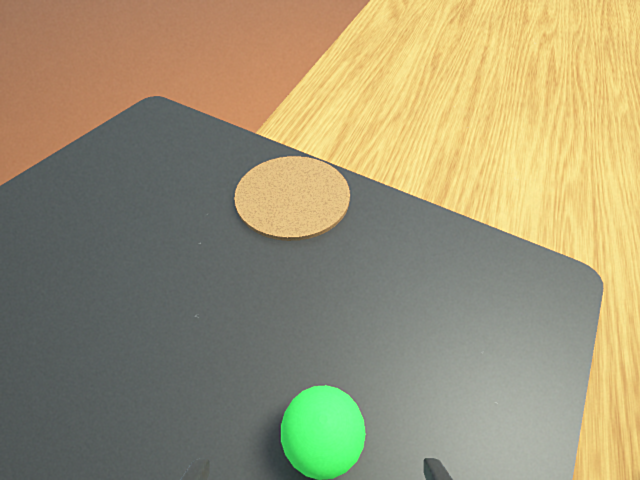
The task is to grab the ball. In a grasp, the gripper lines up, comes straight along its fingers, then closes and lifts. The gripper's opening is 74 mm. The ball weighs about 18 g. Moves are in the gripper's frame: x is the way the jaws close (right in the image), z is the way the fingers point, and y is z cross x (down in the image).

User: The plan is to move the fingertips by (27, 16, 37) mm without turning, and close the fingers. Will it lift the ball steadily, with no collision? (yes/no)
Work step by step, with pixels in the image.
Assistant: Open fingertips: (294, 443) and (459, 442)
Their height above the table: 22 mm
Way in: a finger hits the ball at (292, 450).
Answer: no

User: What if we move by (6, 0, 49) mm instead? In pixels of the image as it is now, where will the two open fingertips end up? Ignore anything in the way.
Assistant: (251, 395) and (408, 395)
